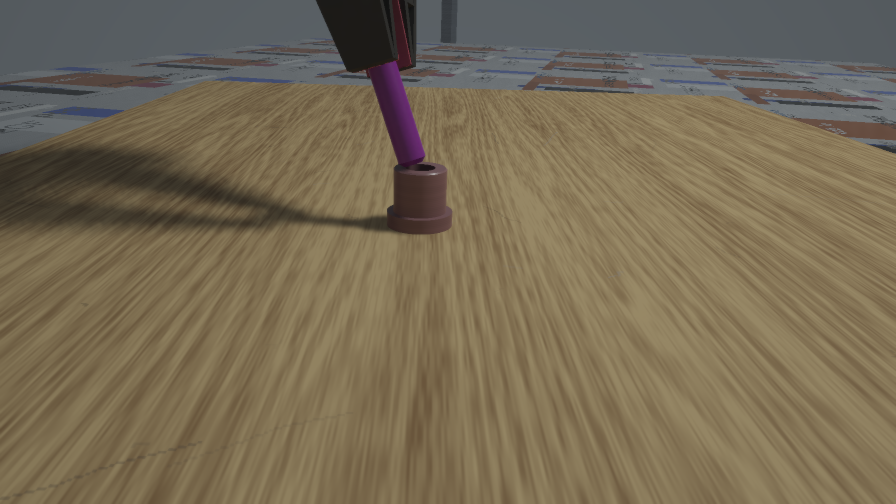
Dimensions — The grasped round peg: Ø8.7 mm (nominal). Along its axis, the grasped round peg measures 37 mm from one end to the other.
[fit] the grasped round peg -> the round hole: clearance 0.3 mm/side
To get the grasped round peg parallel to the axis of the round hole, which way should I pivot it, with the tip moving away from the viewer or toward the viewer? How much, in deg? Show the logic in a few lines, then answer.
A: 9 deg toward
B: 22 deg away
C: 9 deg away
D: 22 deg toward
If it were straight, the grasped round peg would be seen about 77° from end-on
It's seen about 86° from end-on
Its upper end leans 86 - 77 = 9° away from the viewer, so its tip points toward the viewer
=> C

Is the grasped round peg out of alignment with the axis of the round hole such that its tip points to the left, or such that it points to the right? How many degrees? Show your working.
Tip at (413, 164)
20 mm back along its center line: (392, 99)
If it were straight, that would be at (414, 97)
The difference has a component of 21.8 px to the left
At about 3.39 px/mm, that's 21.8 / 3.39 = 6.4 mm
Its upper end leans asin(6.4 / 20) = 19° that way, so its tip points to the right
=> 19 deg right

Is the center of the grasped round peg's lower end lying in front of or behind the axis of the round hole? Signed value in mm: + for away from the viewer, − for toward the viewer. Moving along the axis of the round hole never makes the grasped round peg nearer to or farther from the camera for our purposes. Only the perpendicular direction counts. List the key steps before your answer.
Tip at (413, 164), round hole at (420, 167)
Gap along the axis ≈ 1.2 mm
Pushed straight in, it lands at (413, 168)
Its miss has a component of 0.7 px toward the viewer
Scale that way ≈ 0.77 px/mm
Offset = 0.7 / 0.77 = 0.9 mm
=> -0.9

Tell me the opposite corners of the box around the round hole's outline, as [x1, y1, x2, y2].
[405, 163, 435, 171]

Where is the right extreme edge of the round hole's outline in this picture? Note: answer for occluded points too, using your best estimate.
(435, 167)

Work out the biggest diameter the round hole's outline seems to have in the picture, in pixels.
30

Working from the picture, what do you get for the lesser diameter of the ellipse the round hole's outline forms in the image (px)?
7

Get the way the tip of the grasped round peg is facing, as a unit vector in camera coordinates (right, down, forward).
[0.30, 0.93, 0.20]

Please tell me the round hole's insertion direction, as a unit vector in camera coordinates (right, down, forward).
[-0.03, 0.94, 0.35]
